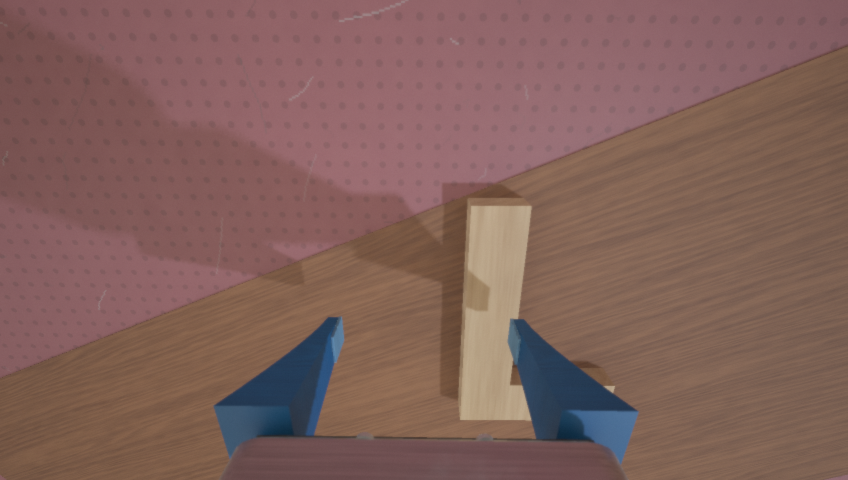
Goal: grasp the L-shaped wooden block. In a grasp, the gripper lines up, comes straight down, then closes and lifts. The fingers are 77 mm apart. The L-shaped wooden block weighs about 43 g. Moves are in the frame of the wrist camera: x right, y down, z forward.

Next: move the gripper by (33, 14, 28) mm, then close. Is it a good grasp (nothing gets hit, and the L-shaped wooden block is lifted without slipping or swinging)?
Yes

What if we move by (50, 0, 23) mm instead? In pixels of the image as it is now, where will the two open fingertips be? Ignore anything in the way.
(446, 317) and (591, 318)

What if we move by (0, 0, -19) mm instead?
(332, 339) and (519, 342)
